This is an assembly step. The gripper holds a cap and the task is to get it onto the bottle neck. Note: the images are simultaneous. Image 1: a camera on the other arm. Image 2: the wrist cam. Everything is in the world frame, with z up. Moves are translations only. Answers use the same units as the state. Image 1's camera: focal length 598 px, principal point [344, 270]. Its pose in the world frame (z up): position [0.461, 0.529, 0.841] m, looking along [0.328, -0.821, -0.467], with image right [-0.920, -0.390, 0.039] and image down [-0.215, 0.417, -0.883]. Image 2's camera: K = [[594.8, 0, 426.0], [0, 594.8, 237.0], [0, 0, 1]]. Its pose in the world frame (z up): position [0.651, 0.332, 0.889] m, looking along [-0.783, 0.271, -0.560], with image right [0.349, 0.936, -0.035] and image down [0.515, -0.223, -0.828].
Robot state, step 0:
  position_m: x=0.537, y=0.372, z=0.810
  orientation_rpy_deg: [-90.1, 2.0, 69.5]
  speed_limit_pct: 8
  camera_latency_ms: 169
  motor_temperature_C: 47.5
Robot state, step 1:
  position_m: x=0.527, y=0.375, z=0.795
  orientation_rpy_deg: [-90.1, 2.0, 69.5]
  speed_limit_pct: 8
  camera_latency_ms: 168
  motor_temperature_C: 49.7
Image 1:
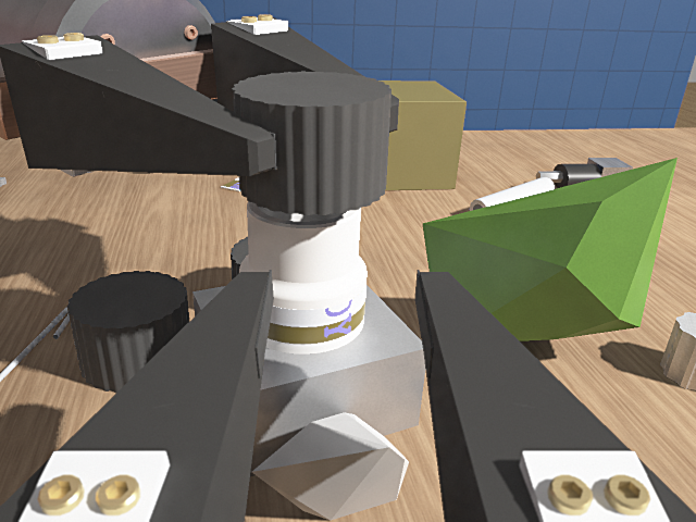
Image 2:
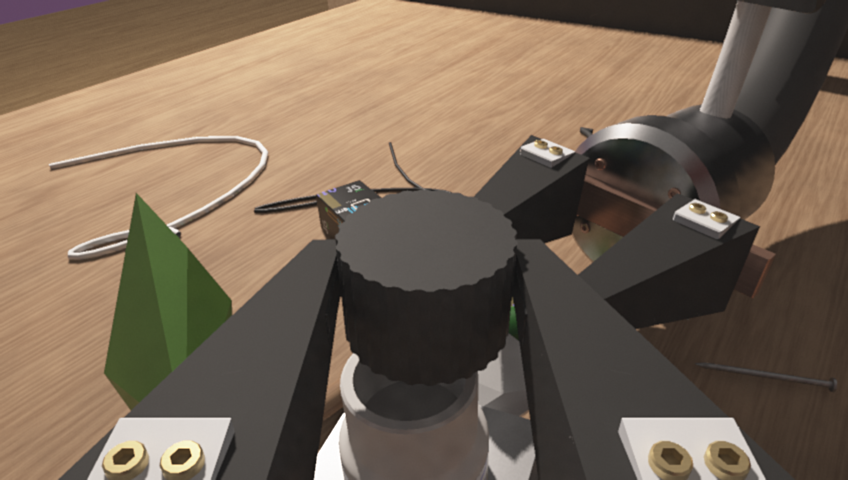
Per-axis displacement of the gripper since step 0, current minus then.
x=-0.010, y=0.003, z=-0.015
